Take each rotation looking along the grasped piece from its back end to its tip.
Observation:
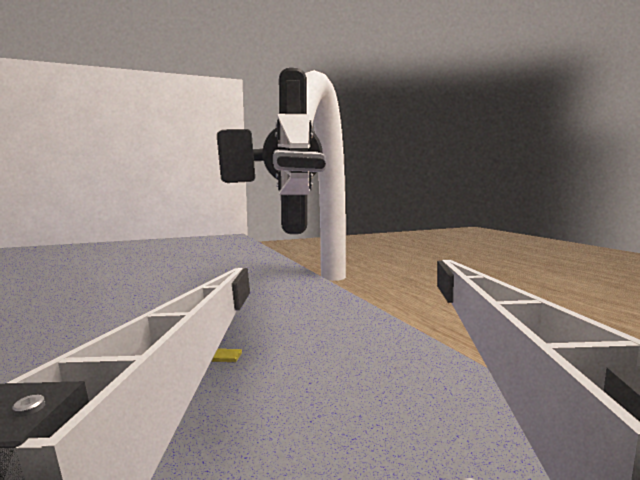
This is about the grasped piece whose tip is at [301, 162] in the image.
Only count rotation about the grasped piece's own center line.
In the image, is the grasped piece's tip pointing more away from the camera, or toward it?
Toward
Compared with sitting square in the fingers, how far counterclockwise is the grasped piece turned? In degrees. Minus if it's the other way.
+3
